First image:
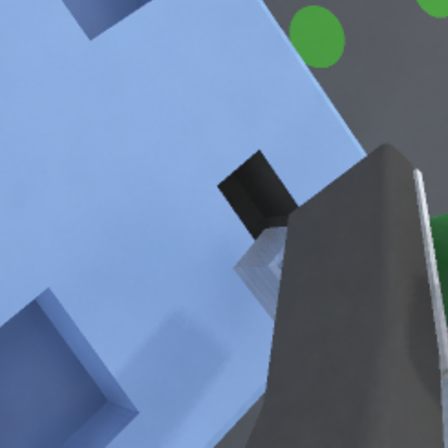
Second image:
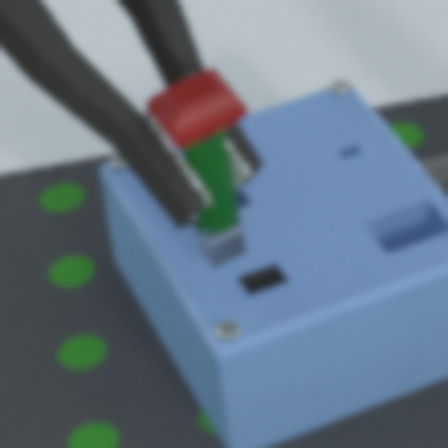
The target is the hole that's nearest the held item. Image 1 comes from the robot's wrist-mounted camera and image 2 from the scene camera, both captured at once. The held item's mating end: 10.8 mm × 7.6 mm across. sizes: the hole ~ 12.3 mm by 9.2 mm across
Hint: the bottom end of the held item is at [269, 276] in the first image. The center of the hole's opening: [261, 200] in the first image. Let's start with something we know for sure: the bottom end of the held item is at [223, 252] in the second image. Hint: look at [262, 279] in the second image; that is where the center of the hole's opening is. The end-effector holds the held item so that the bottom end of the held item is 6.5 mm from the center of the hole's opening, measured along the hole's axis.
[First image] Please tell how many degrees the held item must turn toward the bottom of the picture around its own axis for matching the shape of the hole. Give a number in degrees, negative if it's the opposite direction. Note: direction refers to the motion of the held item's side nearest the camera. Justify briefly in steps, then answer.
Across its tip, its midline runs from [248, 249] to [290, 303]
Matched to the hole, that would run from [250, 247] to [288, 305]
So it's rolled about 5° toward the bottom of the picture
Final answer: -5
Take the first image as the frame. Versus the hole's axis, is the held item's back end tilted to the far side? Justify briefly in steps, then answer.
If it were straight, the held item would be seen about 27° from end-on
It's seen about 35° from end-on
Its back end leans 35 - 27 = 8° to the far side, so its tip points to the near side
Final answer: yes
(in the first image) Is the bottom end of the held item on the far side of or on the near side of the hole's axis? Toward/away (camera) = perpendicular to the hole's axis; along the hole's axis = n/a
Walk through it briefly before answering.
The first image: tip at [269, 276], hole at [261, 200]
The second image: tip at [223, 252], hole at [262, 279]
Let g be the gap along the axis, d the offset away from the first image's camera, and s the offset downward in the first image
s ≈ 10.9 mm
In the first image it looks -0.2 mm out along the axis: 0.46 g + 0.89 d - 0.08 s = -0.2
In the second image it looks 8.7 mm out along the axis: 0.77 g - 0.61 d + 0.2 s = 8.7
Solving: g = 6.4 mm, d = -2.6 mm
Final answer: near side
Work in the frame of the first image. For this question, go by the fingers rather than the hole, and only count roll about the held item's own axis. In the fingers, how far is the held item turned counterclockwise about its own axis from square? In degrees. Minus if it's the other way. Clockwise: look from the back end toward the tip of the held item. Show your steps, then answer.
Across its tip, its midline runs from [248, 249] to [290, 303]
Square in the fingers, that would run from [244, 255] to [293, 297]
So it's rolled about 12° clockwise
Final answer: -12
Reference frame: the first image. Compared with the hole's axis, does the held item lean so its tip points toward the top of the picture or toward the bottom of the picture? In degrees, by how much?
down, 1°
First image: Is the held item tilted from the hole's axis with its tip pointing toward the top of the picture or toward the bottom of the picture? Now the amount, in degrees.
down, 1°
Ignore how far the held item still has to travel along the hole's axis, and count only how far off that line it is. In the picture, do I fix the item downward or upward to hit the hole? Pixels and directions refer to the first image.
Fix it upward in the picture.
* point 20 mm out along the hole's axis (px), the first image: [329, 190]
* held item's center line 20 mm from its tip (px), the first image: [362, 273]
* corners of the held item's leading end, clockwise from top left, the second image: [201, 252], [233, 236], [246, 252], [213, 268]
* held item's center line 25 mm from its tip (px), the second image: [211, 189]
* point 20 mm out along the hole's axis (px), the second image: [254, 222]
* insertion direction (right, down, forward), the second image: [0.11, 0.88, 0.46]
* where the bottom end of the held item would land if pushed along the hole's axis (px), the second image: [226, 270]
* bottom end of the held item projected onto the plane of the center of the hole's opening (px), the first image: [249, 276]
